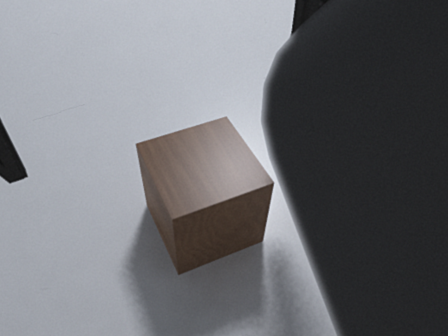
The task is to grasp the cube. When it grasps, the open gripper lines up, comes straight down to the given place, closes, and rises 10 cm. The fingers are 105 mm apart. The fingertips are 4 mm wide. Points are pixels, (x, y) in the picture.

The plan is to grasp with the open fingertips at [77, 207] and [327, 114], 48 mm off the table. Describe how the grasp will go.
The fingers miss it, and close on air.
